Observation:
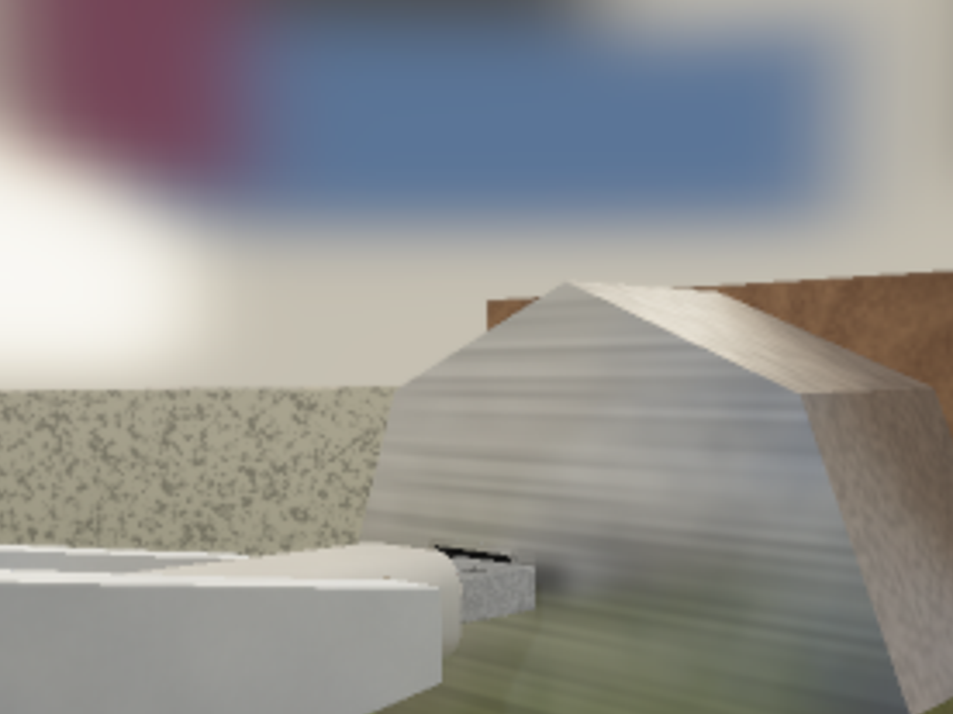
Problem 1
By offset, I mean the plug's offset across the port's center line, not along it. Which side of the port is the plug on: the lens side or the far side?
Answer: the lens side
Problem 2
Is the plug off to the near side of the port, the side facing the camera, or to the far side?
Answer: near
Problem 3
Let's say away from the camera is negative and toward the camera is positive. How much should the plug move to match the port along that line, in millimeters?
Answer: -6 mm
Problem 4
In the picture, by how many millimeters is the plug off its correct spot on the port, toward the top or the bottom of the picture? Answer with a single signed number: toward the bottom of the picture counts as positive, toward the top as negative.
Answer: +2 mm
